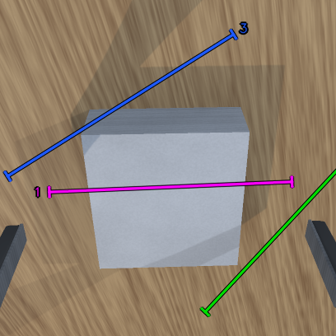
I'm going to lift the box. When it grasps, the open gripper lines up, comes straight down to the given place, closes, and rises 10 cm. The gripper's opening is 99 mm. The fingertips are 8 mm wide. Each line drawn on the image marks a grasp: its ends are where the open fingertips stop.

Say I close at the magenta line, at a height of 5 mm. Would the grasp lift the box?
Yes
